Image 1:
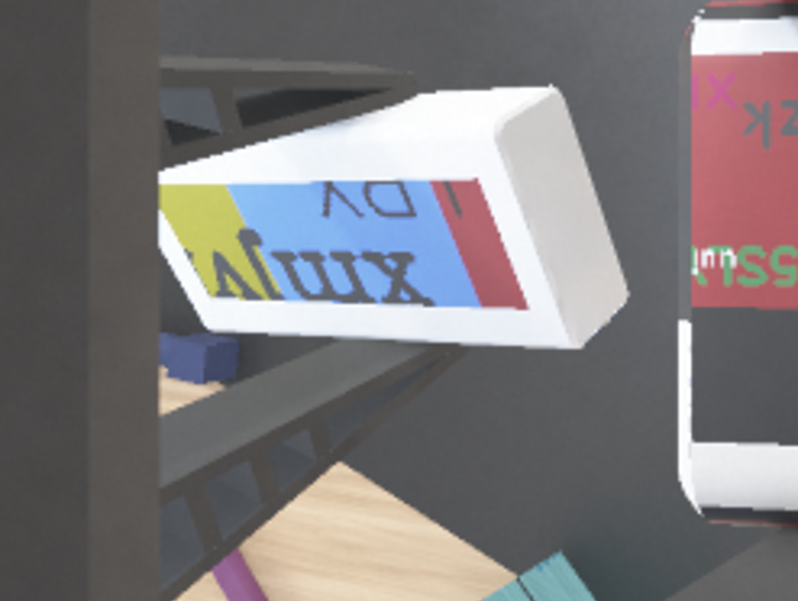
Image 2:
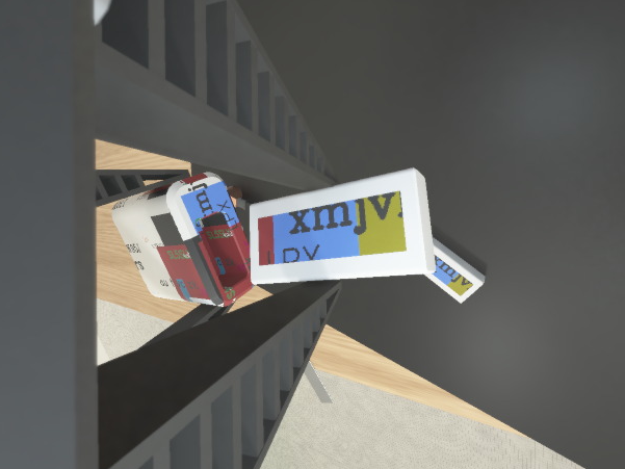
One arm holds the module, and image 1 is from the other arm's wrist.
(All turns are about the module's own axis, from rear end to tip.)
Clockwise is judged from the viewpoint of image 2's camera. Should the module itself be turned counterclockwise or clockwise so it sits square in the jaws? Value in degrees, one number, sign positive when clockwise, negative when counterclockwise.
-7
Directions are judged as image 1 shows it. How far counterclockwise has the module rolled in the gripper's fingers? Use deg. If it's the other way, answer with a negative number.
+7
